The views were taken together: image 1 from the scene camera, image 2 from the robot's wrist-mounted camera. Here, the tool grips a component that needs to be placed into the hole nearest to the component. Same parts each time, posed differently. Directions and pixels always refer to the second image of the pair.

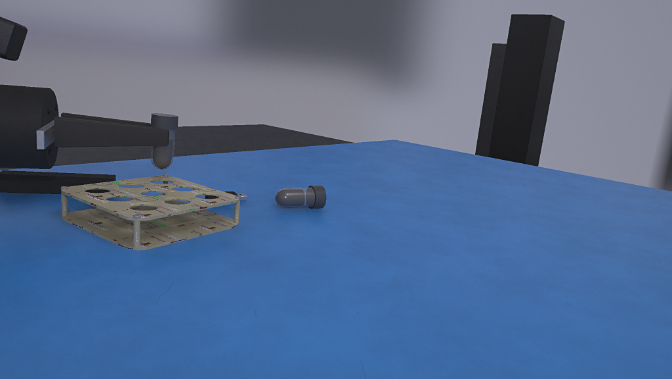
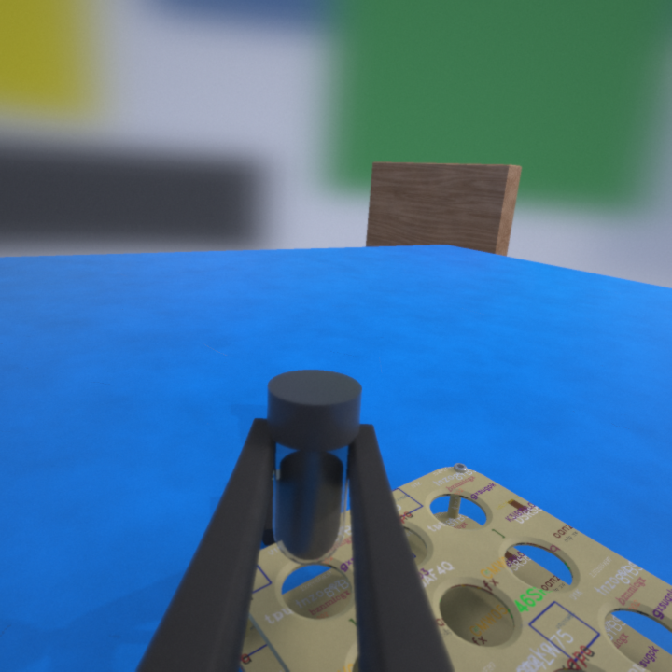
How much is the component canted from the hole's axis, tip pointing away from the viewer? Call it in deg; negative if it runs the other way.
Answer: -2

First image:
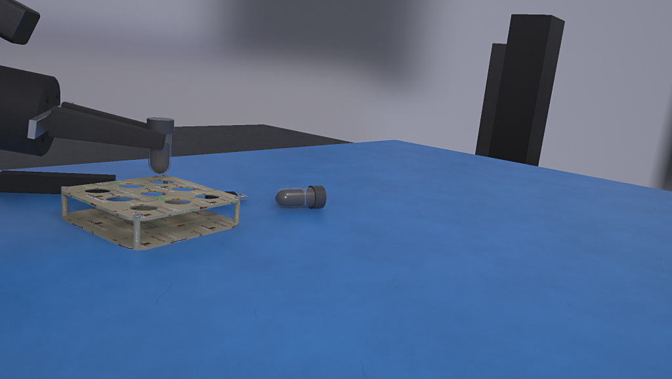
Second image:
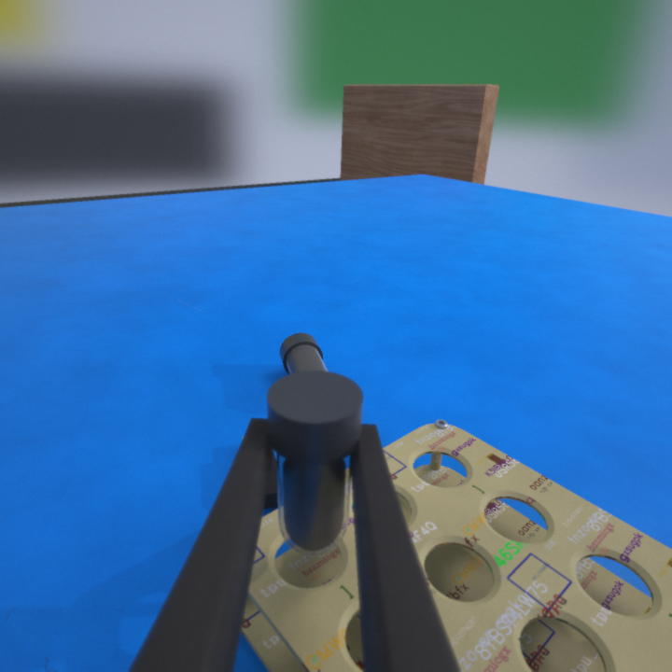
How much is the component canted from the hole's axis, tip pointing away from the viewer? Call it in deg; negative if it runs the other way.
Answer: 0

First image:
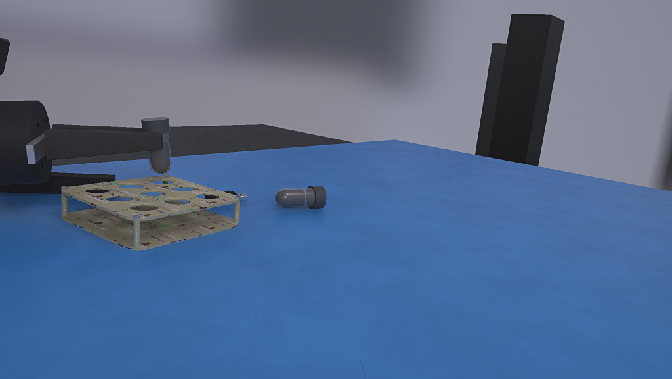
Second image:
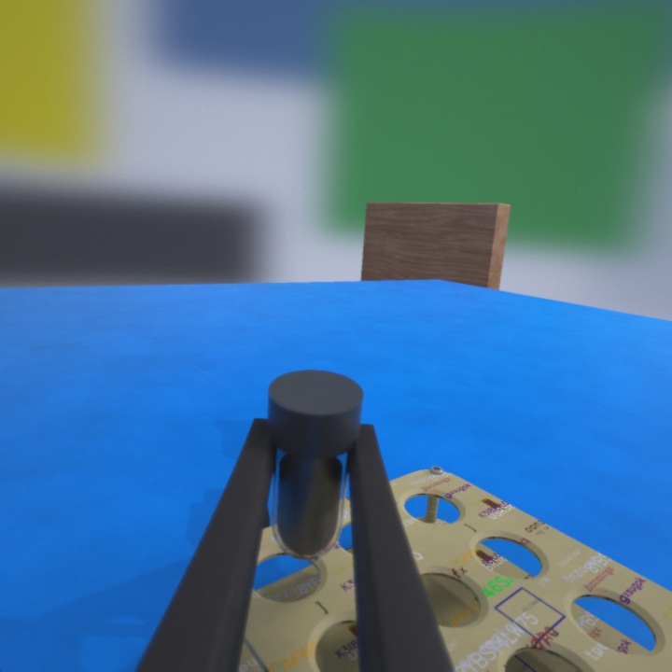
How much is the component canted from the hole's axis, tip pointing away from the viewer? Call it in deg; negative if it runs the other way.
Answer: +8

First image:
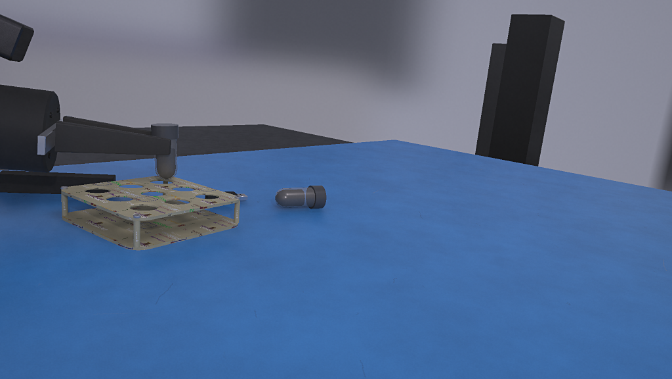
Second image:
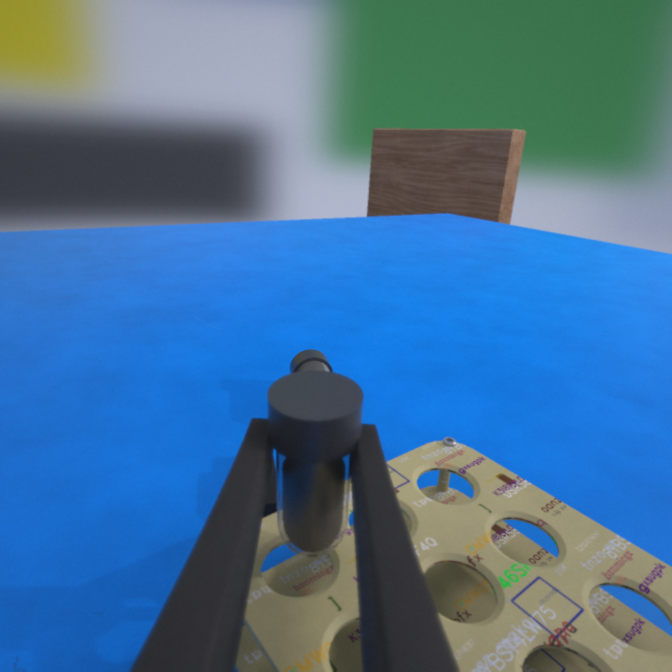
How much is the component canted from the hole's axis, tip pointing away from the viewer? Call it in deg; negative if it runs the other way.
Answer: +3

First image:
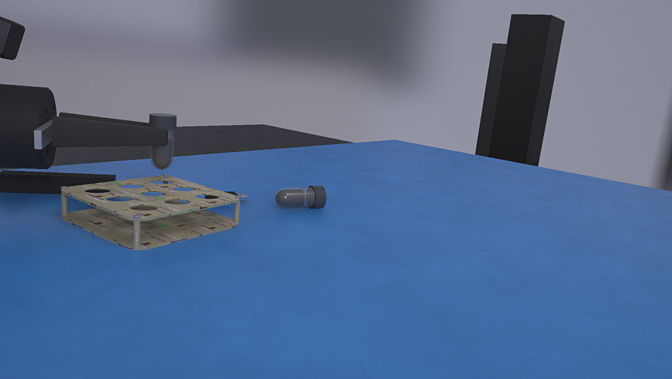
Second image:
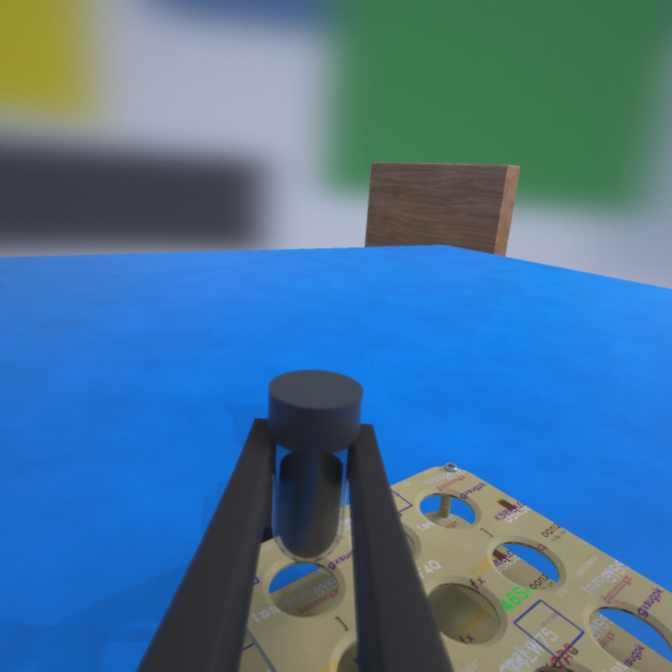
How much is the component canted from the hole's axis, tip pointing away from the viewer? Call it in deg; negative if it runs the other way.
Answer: 0
